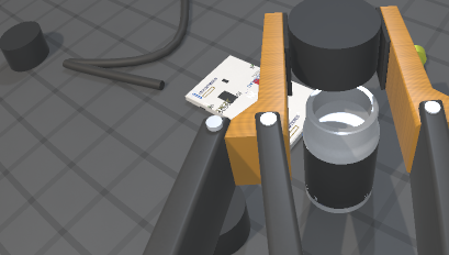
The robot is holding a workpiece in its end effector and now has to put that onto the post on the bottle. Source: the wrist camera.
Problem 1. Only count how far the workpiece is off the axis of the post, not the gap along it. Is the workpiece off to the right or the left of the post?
It's off to the left.
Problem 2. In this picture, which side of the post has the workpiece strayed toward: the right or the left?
It has strayed toward the left.
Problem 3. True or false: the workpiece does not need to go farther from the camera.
True
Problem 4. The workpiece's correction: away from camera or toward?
Toward the camera.
